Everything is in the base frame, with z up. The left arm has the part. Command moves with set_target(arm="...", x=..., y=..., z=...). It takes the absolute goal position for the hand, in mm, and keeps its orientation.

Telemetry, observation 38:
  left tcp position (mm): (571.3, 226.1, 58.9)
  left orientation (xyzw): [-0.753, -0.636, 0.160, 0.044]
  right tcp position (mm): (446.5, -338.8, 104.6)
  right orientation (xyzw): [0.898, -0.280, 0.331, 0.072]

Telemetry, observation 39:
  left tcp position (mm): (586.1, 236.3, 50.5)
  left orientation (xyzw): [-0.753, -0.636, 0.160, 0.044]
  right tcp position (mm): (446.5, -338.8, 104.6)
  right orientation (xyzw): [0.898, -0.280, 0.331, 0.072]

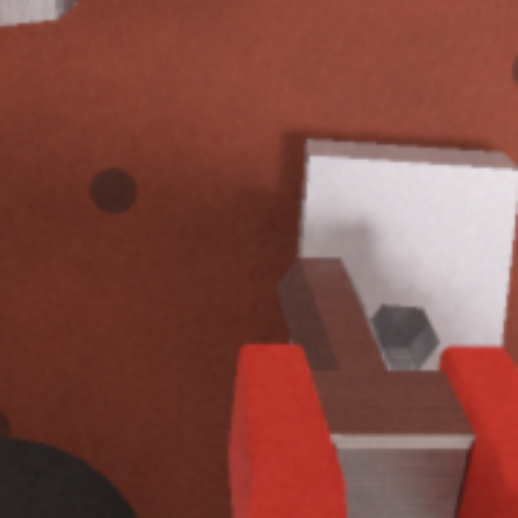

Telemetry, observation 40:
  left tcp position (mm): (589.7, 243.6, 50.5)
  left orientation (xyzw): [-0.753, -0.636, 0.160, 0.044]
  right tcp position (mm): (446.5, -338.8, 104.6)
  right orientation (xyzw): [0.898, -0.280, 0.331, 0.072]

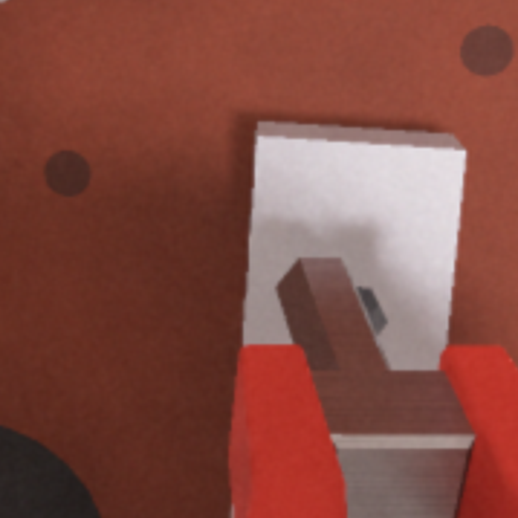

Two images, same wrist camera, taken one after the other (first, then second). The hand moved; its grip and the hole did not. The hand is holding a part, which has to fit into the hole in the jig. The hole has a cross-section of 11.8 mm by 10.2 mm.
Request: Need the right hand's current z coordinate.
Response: 104.6 mm
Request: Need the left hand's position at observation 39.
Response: (586.1, 236.3, 50.5)
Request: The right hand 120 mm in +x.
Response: set_target(arm="right", x=566.5, y=-338.8, z=104.6)
